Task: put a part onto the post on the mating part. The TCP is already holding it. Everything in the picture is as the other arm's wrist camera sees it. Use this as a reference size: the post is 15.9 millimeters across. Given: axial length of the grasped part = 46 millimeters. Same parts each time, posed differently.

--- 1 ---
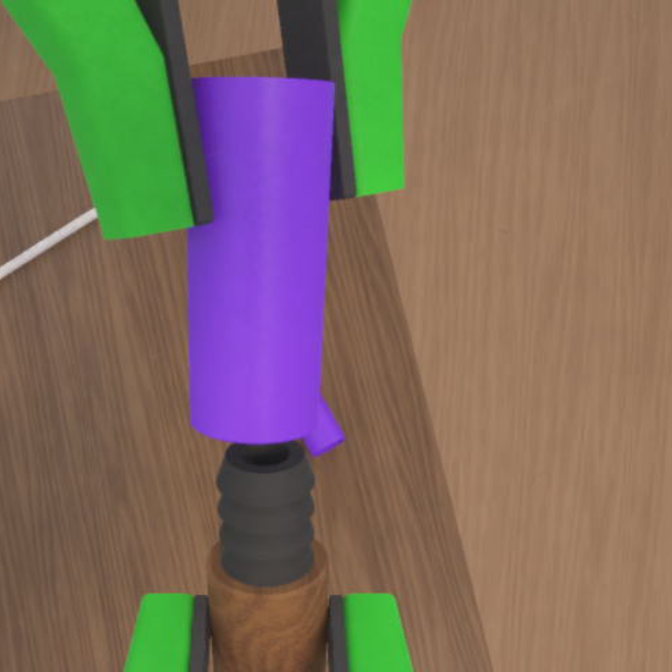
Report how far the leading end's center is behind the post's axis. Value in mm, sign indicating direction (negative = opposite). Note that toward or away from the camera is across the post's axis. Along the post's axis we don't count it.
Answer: -2.0

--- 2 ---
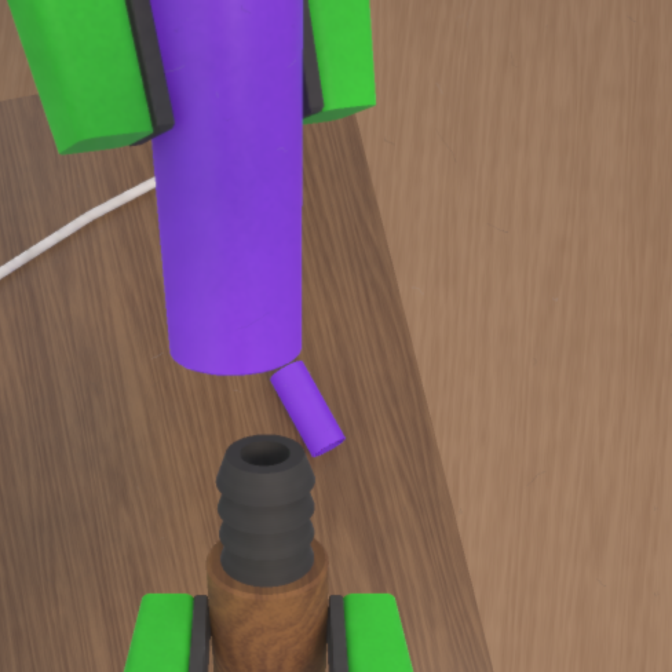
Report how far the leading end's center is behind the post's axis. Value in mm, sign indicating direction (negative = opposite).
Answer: +1.0

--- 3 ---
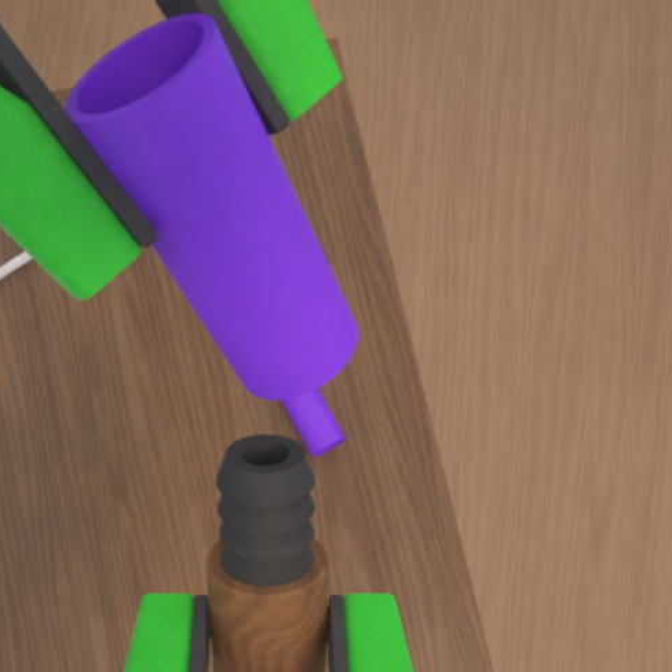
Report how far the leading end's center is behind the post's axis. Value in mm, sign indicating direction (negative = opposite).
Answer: +3.6

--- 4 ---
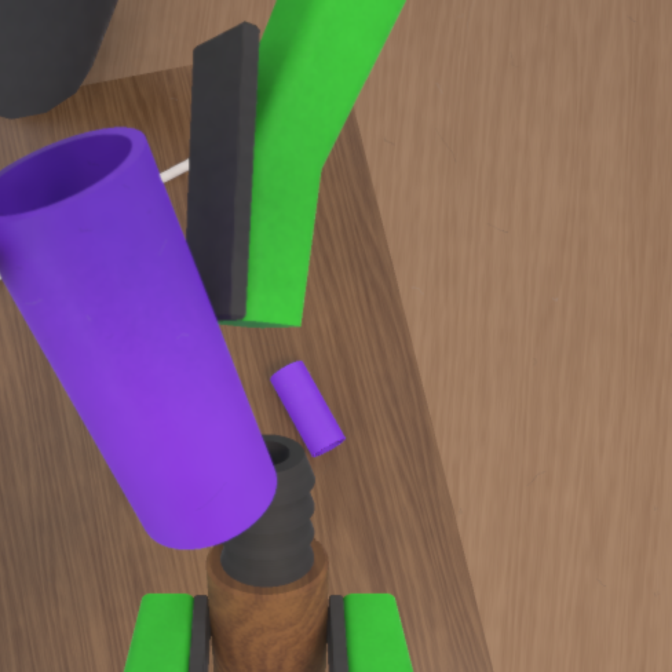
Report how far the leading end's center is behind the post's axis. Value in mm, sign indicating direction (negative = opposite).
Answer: -18.2
